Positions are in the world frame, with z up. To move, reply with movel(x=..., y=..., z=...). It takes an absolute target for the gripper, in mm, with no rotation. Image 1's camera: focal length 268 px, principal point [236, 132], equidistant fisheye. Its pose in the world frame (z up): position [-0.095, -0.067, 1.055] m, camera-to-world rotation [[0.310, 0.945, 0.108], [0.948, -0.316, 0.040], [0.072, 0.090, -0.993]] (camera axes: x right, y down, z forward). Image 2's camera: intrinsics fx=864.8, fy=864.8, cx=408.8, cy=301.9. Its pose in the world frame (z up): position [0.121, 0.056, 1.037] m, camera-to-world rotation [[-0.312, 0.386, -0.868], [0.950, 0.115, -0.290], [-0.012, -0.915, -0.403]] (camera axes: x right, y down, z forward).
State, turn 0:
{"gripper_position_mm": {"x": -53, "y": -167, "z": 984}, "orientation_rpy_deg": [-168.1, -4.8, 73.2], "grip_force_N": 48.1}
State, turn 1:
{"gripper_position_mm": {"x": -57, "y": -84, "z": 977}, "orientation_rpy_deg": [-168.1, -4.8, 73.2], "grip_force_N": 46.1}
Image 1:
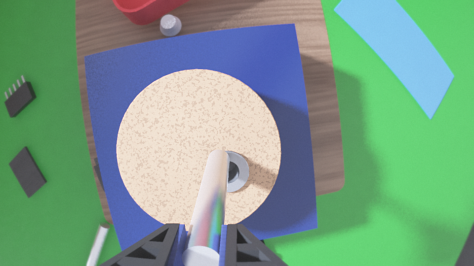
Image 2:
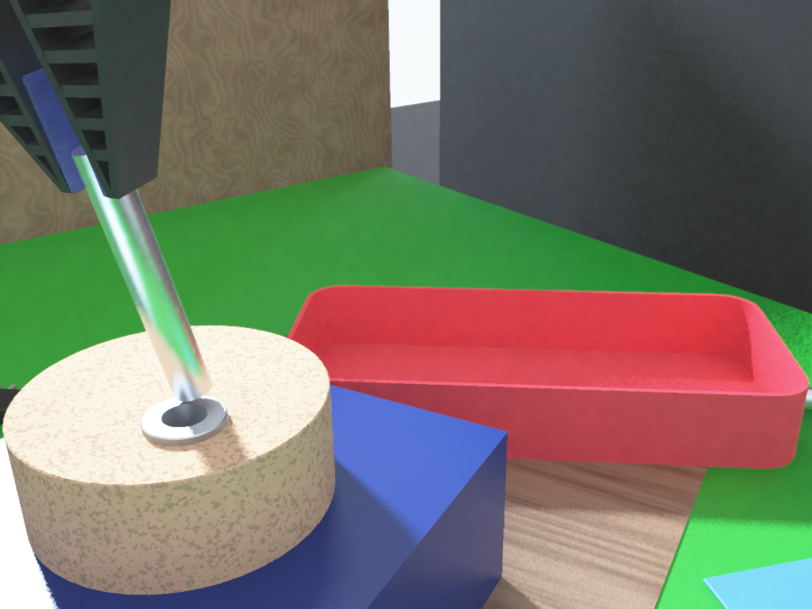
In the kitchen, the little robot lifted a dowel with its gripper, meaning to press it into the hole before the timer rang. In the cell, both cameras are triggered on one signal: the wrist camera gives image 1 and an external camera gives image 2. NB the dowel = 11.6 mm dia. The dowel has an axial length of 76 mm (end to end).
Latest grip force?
46.1 N
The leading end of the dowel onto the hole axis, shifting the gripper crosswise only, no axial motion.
movel(x=-48, y=-82, z=977)
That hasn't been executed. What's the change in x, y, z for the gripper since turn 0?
{"x": -4, "y": 83, "z": -7}
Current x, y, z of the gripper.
{"x": -57, "y": -84, "z": 977}
